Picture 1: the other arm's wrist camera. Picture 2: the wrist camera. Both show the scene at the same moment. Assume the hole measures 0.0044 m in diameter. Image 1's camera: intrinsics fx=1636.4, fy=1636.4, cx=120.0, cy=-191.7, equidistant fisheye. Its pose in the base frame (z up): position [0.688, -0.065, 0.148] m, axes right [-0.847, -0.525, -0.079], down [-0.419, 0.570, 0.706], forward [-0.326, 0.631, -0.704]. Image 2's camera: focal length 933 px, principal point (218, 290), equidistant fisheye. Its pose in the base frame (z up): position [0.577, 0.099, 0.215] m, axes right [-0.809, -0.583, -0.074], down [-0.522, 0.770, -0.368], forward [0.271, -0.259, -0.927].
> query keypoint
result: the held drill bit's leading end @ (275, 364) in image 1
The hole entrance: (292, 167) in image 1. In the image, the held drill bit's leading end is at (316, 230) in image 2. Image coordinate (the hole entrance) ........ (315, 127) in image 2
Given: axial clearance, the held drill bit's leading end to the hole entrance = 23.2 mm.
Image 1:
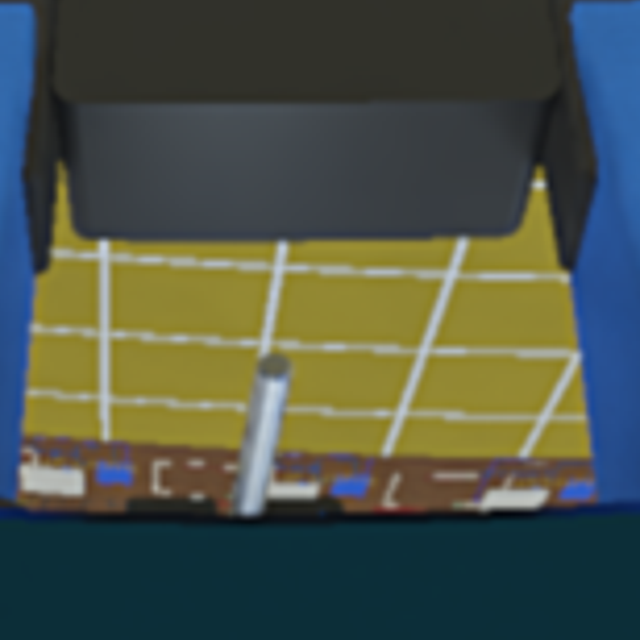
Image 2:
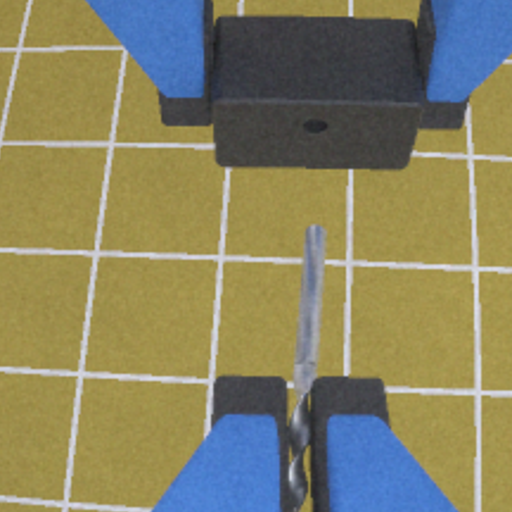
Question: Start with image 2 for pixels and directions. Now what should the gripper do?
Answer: Swing the held drill bit's tail end 4° right and 10° away from the camera, pivoting on its leading end. Shift the held drill bit 6.1 mm away from the camera. Then guide it straight in.
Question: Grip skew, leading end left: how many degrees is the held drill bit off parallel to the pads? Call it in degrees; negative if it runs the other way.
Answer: -5
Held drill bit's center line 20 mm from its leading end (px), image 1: (251, 484)
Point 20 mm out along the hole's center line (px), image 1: (283, 290)
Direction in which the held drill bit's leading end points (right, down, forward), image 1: [0.05, -0.84, -0.55]
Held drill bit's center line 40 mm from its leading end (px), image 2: (297, 469)
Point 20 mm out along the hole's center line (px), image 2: (317, 230)
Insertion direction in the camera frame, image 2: [0.03, -0.92, 0.40]
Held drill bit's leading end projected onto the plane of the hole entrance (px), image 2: (312, 107)
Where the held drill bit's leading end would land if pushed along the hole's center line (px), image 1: (285, 230)
